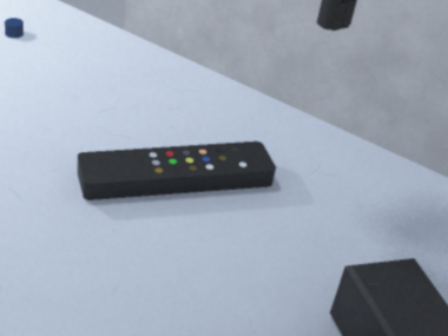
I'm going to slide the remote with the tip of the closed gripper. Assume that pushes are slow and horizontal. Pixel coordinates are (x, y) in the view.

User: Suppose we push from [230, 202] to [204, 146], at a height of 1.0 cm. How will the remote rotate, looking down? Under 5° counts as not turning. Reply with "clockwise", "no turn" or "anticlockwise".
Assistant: anticlockwise
